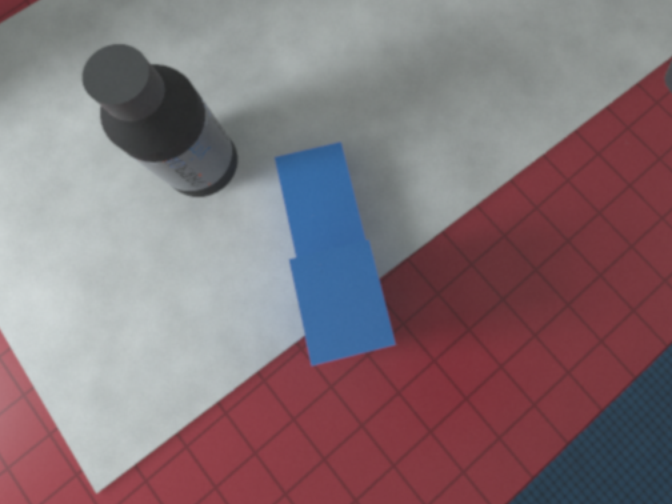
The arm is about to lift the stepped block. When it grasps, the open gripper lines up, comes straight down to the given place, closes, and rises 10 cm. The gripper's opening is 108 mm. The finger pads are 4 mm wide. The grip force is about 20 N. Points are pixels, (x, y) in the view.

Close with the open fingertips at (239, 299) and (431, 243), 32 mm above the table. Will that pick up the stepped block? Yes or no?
Yes
